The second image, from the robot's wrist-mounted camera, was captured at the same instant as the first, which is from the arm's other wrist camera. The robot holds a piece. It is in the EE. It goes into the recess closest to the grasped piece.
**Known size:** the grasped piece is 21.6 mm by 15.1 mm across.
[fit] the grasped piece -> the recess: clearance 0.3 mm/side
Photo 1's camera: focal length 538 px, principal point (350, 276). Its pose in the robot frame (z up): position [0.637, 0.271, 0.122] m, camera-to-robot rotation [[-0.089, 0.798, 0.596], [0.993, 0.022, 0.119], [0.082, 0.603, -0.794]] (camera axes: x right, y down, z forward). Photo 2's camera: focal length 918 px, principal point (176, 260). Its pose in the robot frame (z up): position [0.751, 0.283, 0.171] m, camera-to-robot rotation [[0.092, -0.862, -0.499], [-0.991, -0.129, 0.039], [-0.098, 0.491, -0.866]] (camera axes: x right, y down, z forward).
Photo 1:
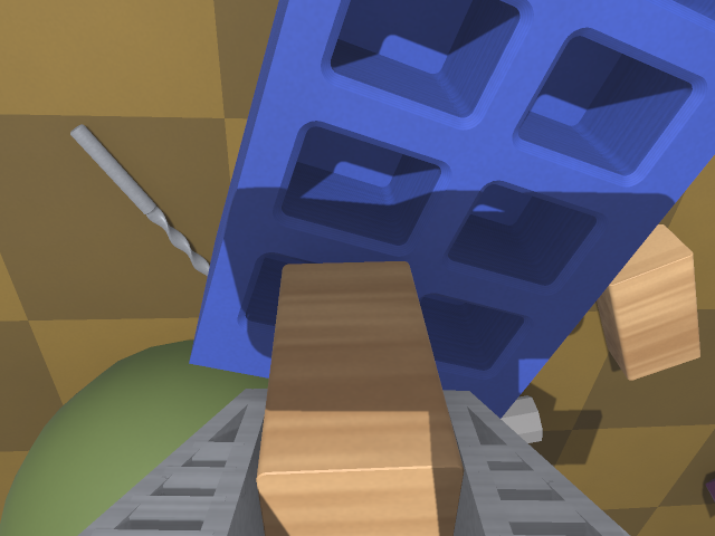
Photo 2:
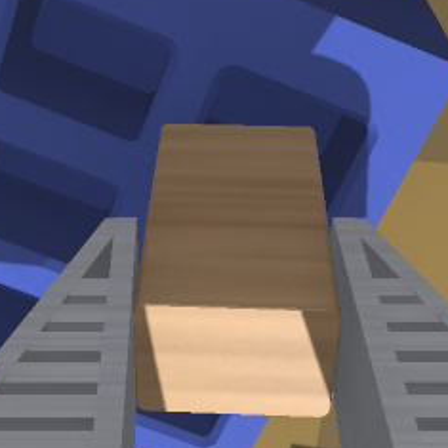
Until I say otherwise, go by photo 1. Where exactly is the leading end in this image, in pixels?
(346, 299)
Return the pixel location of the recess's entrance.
(314, 306)
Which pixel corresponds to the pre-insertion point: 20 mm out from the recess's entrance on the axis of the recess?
(318, 391)
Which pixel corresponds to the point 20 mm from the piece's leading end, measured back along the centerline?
(351, 377)
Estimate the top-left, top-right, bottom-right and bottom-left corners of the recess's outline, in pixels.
(265, 257), (387, 287), (355, 348), (243, 324)
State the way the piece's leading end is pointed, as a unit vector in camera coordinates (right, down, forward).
[-0.04, -0.53, 0.85]
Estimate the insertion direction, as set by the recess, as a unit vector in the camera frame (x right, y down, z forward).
[-0.08, -0.60, 0.79]
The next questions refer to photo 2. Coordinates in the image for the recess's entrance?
(277, 149)
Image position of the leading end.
(236, 172)
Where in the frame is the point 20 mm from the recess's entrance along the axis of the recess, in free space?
(277, 210)
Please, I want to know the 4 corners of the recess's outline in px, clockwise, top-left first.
(226, 71), (372, 129), (324, 221), (186, 167)
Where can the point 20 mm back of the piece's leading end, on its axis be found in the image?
(235, 249)
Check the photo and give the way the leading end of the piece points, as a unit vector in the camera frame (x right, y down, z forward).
[0.06, -0.57, 0.82]
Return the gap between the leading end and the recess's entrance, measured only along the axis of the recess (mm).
2
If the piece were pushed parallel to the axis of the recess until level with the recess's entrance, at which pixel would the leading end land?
(236, 166)
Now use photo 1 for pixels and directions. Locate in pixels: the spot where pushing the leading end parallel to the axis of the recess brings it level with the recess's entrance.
(345, 291)
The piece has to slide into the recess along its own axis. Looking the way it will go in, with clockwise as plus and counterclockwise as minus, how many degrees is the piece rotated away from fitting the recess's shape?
-21°
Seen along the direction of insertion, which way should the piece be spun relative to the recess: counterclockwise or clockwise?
It should be spun clockwise.
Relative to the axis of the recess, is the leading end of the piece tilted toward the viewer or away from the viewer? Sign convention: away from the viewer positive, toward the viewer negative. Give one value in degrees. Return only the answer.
5
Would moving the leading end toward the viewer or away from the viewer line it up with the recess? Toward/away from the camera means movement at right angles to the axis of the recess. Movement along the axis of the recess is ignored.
away
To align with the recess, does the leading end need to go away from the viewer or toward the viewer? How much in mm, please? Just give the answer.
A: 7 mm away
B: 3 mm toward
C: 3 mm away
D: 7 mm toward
C
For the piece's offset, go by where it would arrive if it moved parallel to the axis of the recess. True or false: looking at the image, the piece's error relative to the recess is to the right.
True
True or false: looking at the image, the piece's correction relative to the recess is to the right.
False
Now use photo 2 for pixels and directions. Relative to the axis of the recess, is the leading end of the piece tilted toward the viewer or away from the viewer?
toward
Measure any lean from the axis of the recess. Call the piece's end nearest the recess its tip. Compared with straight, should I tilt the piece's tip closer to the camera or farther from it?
Farther from the camera.
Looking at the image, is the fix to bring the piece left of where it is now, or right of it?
The fix is to bring it right.
